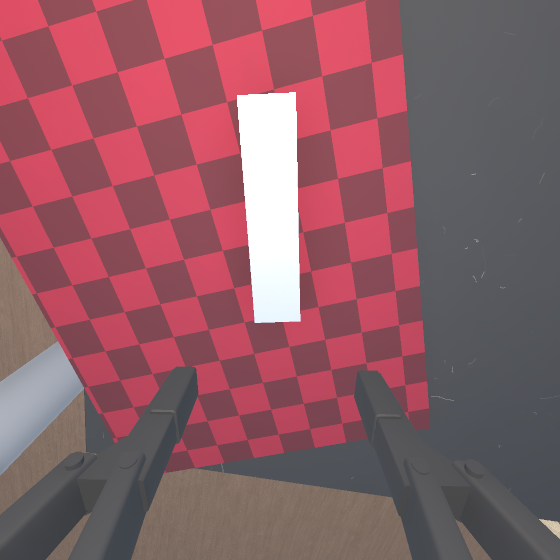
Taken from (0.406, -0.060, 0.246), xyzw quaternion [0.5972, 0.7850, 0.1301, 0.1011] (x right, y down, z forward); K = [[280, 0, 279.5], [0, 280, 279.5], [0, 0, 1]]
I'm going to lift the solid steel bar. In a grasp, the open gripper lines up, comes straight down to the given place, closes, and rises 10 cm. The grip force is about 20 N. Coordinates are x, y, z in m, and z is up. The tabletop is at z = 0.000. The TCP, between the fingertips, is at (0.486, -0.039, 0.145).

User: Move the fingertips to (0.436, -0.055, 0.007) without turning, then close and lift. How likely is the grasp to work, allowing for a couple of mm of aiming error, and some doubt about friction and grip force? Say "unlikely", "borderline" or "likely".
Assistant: likely

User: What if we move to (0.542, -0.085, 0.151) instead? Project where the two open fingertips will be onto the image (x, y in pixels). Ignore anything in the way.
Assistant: (76, 462) and (223, 465)

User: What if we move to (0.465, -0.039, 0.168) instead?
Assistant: (189, 377) and (395, 382)
